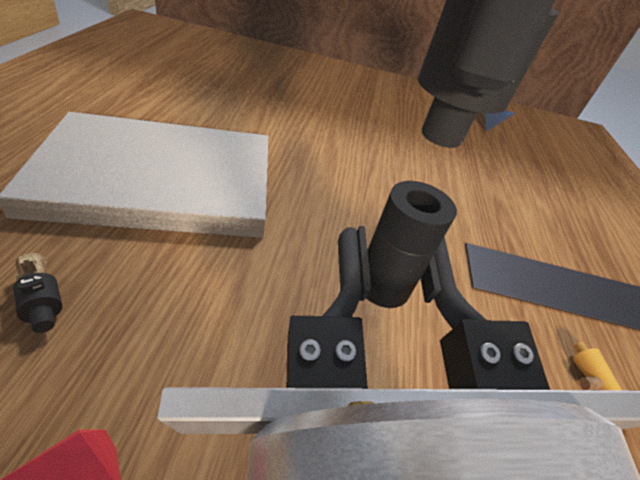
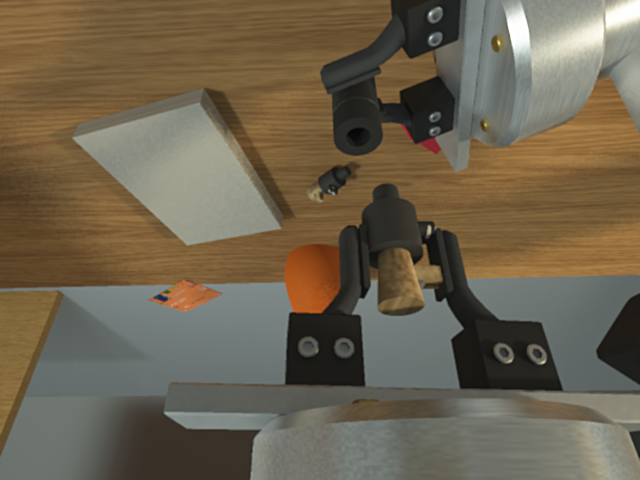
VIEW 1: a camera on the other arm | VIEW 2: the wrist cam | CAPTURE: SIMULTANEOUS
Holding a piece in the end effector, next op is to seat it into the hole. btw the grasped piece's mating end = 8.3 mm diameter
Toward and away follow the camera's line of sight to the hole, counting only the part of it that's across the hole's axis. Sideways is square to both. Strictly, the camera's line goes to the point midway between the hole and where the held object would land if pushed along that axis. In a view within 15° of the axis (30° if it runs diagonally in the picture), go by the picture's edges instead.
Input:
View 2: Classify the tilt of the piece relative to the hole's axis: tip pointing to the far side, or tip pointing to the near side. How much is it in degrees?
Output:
0 degrees
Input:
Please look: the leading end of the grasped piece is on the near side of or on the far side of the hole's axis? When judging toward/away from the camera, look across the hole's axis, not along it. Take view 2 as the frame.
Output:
far side
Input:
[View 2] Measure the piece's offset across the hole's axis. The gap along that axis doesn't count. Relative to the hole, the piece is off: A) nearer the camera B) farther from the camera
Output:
B
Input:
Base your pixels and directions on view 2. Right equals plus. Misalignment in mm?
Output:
6.7 mm
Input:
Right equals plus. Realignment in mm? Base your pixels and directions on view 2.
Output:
-6.7 mm
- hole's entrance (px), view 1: (423, 201)
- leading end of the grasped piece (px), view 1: (441, 136)
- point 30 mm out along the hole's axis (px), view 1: (481, 80)
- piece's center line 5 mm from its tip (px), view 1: (451, 113)
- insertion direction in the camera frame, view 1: [-0.18, 0.71, 0.68]
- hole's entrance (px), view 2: (358, 137)
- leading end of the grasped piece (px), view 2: (385, 191)
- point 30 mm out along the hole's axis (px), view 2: (364, 206)
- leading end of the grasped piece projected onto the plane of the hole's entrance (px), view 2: (379, 147)
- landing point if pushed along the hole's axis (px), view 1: (405, 215)
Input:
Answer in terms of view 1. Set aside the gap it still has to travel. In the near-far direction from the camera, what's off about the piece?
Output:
It's too near the camera.
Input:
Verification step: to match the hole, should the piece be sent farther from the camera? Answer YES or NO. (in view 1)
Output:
YES
